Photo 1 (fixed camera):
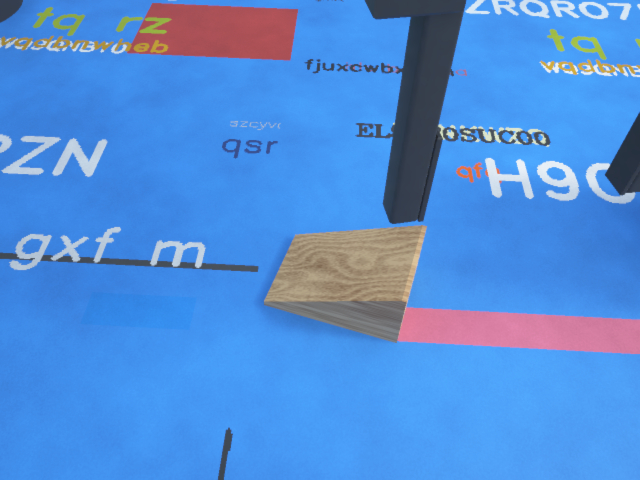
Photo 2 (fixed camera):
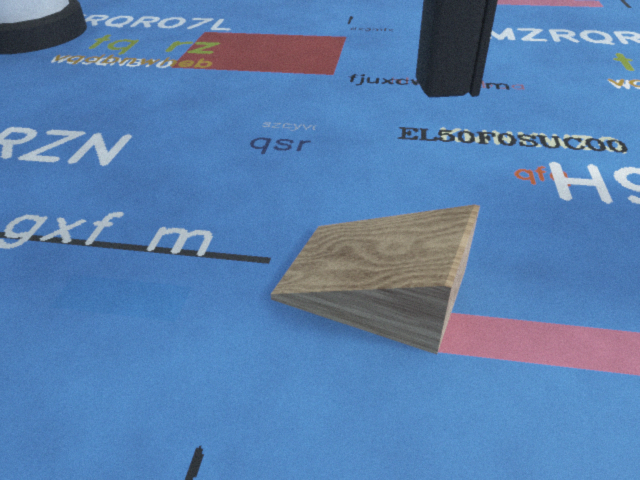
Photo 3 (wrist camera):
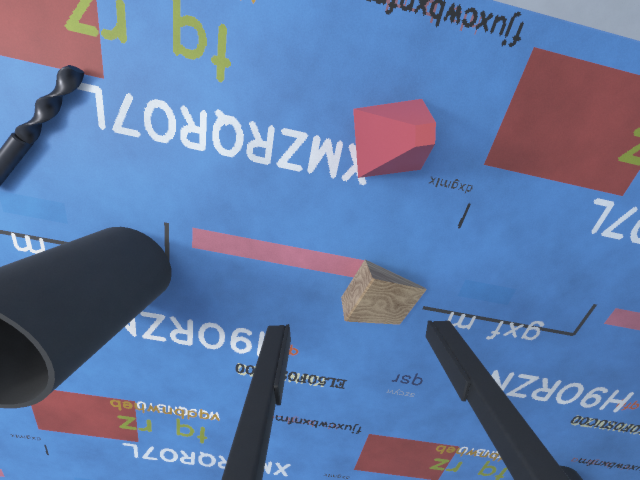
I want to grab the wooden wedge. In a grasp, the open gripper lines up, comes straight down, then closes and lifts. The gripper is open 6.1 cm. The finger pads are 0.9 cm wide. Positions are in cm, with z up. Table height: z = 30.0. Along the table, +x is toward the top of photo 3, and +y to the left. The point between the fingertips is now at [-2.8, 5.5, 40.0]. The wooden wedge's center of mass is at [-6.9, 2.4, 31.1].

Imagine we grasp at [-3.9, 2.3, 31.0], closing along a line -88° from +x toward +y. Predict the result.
A finger catches its edge, and pushes it aside.
